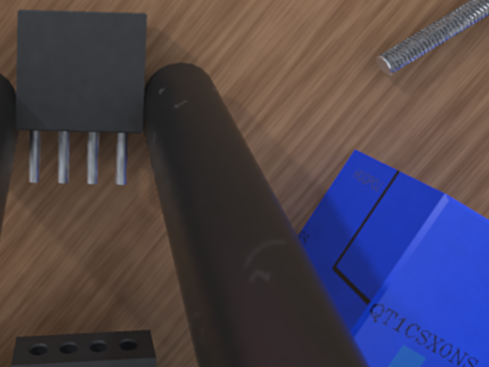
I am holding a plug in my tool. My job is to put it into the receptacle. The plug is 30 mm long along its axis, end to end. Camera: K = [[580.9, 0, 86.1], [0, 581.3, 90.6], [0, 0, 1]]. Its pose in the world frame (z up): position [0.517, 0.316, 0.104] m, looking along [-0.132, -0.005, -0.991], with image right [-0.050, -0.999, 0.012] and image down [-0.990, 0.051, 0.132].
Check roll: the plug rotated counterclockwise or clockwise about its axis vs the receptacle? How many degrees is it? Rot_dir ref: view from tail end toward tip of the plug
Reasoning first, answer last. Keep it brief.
Across its tip, its midline runs from [29, 180] to [126, 183]
Matched to the receptacle, that would run from [29, 180] to [126, 183]
So it's rolled about 0°
So: 0°

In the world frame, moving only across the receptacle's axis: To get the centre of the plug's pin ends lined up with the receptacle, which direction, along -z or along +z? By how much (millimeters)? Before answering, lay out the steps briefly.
Move right ≈ -0.5 mm, along [0.00, -1.00, -0.02]
Move farther from the camera ≈ -6.7 mm, along [0.00, 0.02, -1.00]
z: -0.5 × -0.02 + -6.7 × -1.0 = 6.7 mm
So: +z, 6.7 mm

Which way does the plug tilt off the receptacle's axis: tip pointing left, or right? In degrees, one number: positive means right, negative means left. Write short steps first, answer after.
Tip at [77, 182]
20 mm back along its center line: [80, 68]
If it were straight, that would be at [71, 68]
The difference has a component of 9.3 px right
At about 5.85 px/mm, that's 9.3 / 5.85 = 1.6 mm
Its tail end leans asin(1.6 / 20) = 5° that way, so its tip points left
So: -5

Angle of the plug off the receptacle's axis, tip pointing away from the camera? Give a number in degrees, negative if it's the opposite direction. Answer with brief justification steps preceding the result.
Tip at [77, 182]
20 mm back along its center line: [80, 68]
If it were straight, that would be at [71, 68]
The difference has a component of 0.2 px farther from the camera
At about 0.55 px/mm, that's 0.2 / 0.55 = 0.4 mm
Its tail end leans asin(0.4 / 20) = 1° that way, so its tip points closer to the camera
So: -1

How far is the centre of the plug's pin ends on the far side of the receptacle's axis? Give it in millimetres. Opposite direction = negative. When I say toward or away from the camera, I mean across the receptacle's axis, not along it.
6.7

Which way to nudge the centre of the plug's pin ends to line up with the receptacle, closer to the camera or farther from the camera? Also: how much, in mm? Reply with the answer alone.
Closer, 6.7 mm

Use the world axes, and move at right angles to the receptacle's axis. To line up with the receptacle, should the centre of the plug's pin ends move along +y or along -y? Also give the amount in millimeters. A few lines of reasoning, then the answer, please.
Move right ≈ -0.5 mm, along [0.00, -1.00, -0.02]
Move farther from the camera ≈ -6.7 mm, along [0.00, 0.02, -1.00]
y: -0.5 × -1.0 + -6.7 × 0.02 = 0.4 mm
So: +y, 0.4 mm

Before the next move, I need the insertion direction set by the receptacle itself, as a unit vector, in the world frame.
[-1.00, 0.00, 0.00]

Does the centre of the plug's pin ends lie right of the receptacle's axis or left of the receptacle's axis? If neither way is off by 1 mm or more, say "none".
none

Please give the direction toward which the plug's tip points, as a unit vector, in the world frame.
[-1.00, 0.08, 0.02]

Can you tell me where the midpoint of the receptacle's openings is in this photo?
[83, 346]

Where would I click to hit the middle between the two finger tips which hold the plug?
[80, 107]

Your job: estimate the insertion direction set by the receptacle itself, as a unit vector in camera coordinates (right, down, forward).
[0.05, 0.99, 0.13]

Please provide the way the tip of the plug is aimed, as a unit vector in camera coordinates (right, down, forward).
[-0.03, 0.99, 0.11]

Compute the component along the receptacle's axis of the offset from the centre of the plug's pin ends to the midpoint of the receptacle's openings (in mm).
26.8 mm

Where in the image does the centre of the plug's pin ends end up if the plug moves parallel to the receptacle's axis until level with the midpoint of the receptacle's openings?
[85, 325]
